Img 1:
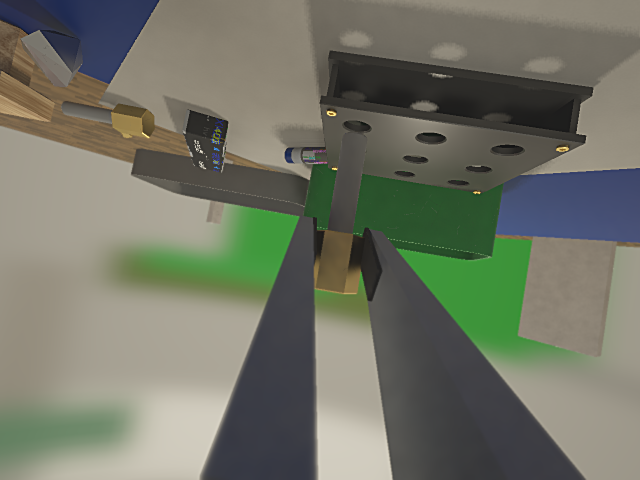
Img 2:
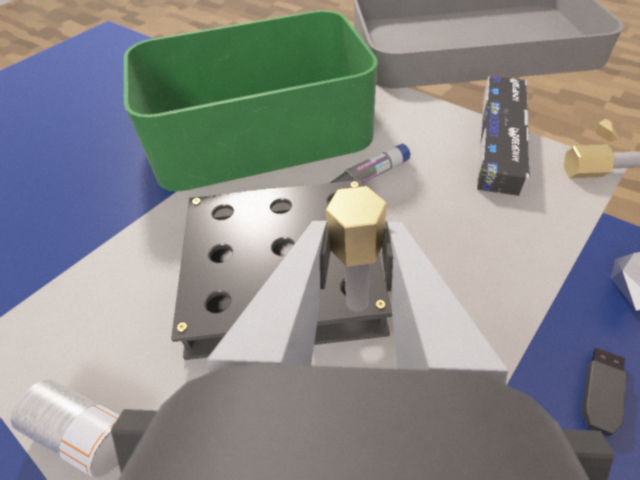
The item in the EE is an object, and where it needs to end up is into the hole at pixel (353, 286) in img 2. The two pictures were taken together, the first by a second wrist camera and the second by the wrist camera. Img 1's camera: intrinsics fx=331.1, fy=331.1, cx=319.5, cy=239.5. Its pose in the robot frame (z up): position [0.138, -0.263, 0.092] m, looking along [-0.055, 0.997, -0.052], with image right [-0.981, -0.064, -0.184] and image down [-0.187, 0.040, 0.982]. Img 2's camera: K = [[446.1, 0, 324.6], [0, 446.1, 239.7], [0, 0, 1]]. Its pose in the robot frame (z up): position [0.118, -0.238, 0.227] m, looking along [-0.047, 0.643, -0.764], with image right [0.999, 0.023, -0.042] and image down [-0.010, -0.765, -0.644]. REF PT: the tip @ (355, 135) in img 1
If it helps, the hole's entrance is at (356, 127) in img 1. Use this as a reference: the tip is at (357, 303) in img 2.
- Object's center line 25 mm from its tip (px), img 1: (346, 190)
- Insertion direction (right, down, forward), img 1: [0.18, -0.98, 0.05]
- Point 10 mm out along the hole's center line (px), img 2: (353, 275)
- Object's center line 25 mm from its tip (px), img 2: (357, 273)
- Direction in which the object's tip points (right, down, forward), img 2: [0.06, 0.65, 0.76]
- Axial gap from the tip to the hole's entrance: 11.3 mm
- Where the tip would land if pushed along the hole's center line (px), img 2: (357, 314)
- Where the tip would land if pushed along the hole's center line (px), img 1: (359, 111)
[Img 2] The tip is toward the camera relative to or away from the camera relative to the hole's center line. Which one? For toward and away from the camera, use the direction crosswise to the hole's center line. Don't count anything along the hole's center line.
Toward
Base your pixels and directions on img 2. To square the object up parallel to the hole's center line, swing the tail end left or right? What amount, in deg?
1 degree right
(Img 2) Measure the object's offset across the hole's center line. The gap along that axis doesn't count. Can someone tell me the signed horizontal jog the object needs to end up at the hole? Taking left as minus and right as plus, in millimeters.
-2.4 mm
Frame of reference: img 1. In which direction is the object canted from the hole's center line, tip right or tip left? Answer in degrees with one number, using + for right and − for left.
-1
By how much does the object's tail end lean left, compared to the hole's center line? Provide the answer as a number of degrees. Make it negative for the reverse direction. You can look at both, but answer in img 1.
-1
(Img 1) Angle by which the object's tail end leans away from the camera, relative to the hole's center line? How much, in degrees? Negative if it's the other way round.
0
